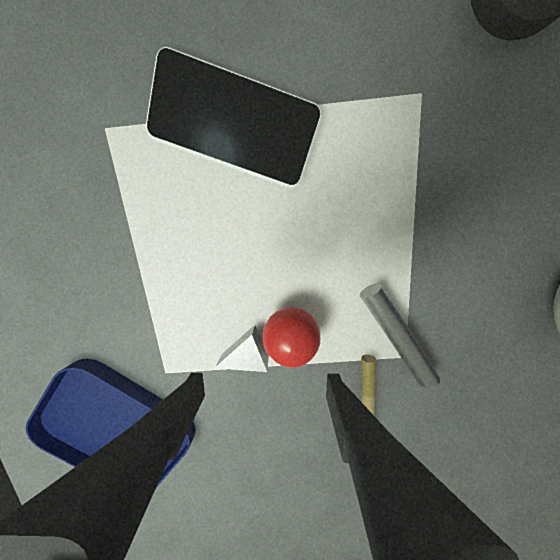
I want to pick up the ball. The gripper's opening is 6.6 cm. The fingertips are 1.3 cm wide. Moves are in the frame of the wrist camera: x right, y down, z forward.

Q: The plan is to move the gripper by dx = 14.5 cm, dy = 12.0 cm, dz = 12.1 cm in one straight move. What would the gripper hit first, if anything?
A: Nothing
